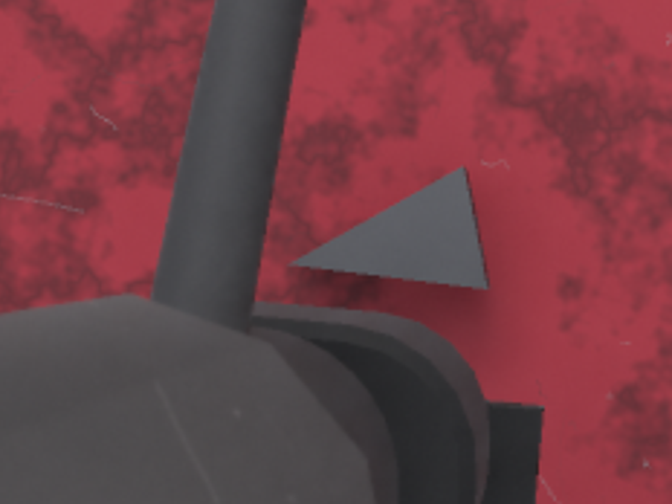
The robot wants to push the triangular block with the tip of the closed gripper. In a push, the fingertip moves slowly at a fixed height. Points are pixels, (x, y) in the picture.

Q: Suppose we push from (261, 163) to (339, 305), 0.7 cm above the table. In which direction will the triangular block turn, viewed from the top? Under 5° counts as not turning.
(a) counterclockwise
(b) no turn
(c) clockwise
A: a
